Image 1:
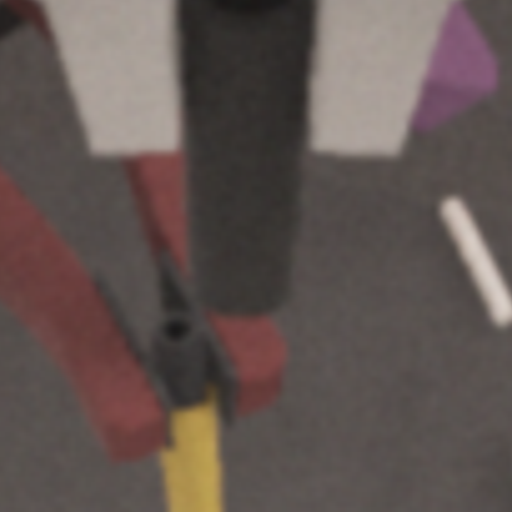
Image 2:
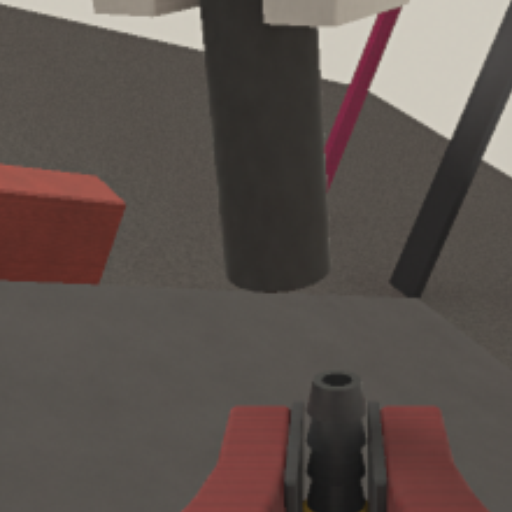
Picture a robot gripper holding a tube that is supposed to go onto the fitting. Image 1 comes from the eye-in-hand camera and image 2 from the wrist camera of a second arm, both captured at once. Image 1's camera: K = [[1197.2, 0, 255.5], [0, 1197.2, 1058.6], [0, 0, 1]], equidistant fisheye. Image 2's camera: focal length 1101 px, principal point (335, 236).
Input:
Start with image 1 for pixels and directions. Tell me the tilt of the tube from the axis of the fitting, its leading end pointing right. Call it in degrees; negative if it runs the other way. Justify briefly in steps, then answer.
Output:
Leading end at (241, 282)
30 mm back along its center line: (245, 98)
If it were straight, that would be at (240, 117)
The difference has a component of 6.6 px right
At about 10.43 px/mm, that's 6.6 / 10.43 = 0.6 mm
Its tail end leans asin(0.6 / 30) = 1° that way, so its leading end points left
Answer: -1

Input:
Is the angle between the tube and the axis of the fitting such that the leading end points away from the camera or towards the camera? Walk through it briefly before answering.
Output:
If it were straight, the tube would be seen about 35° from end-on
It's seen about 41° from end-on
Its tail end leans 41 - 35 = 6° away from the camera, so its leading end points towards the camera
Answer: Towards

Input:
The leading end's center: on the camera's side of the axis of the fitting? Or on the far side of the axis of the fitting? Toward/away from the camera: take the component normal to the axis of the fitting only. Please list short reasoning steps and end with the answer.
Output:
Image 1: leading end at (241, 282), fitting at (176, 329)
Image 2: leading end at (278, 271), fitting at (337, 379)
Let g be the gap along the axis, d the offset away from image 1's camera, and s the offset to the right in image 1
s ≈ 8.2 mm
In image 1 it looks 5.1 mm out along the axis: 0.55 g + 0.84 d - 0.04 s = 5.1
In image 2 it looks 12.7 mm out along the axis: 0.91 g - 0.39 d + 0.16 s = 12.7
Solving: g = 11.9 mm, d = -1.4 mm
Answer: Camera's side
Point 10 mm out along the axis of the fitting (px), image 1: (172, 286)
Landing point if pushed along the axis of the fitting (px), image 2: (279, 364)
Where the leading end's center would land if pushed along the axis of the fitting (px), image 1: (242, 334)

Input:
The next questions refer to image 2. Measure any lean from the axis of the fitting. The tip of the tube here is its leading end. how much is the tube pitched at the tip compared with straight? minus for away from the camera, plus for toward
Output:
-5°

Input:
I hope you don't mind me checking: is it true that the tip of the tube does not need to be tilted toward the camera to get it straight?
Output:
No
